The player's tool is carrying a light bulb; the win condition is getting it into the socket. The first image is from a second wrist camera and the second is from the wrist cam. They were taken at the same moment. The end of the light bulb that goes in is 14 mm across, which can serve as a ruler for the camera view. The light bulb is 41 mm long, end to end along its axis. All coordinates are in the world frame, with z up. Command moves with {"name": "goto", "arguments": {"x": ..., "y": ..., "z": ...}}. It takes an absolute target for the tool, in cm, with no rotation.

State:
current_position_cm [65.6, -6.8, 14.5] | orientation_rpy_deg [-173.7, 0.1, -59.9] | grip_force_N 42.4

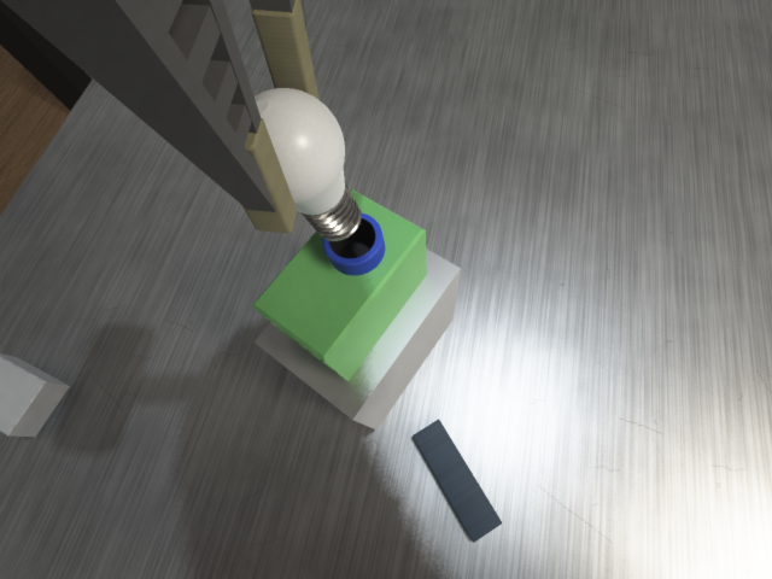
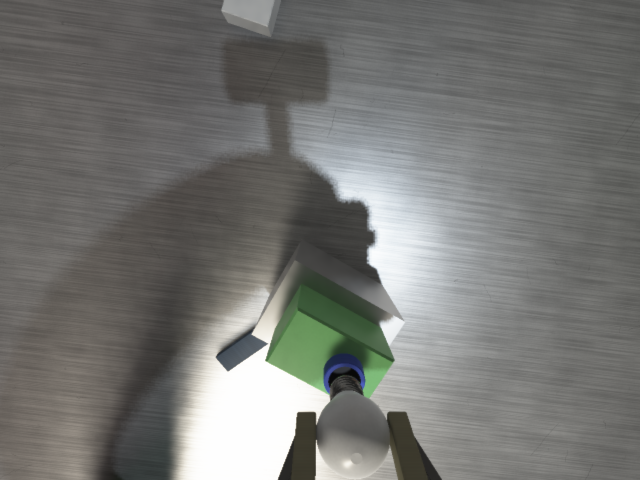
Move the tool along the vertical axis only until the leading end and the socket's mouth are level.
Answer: {"name": "goto", "arguments": {"x": 65.6, "y": -6.8, "z": 13.6}}

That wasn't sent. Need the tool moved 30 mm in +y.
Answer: {"name": "goto", "arguments": {"x": 65.6, "y": -3.8, "z": 14.5}}
